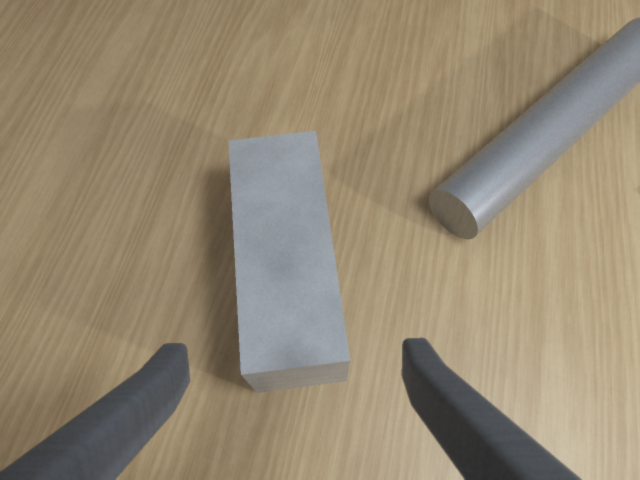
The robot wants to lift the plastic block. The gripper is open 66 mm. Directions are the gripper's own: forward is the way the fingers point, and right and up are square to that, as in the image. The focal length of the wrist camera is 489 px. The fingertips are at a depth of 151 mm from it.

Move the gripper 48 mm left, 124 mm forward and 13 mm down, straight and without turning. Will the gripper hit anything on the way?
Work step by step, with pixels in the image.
Path of the gripper's tip: (295, 362) to (221, 275)
Height above the table: 136 mm to 33 mm
After 97 mm, a finger hits the plastic block at (314, 302).
Answer: Yes

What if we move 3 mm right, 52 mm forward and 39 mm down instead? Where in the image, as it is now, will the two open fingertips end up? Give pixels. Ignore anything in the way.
(235, 387) and (387, 384)

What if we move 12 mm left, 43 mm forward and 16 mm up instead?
(184, 272) and (355, 268)

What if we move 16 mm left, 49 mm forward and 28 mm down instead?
(188, 368) and (345, 365)

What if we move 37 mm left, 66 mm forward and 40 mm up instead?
(133, 202) and (289, 198)
